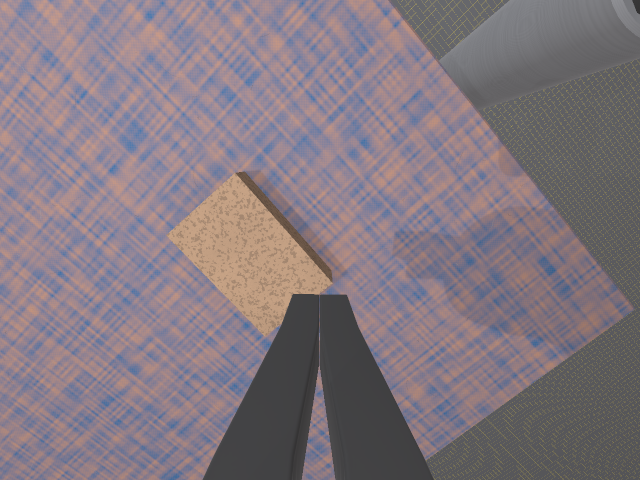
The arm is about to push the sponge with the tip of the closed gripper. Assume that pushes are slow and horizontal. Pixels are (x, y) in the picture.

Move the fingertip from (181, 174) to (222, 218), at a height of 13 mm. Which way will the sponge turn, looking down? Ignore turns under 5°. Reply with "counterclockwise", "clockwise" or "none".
none
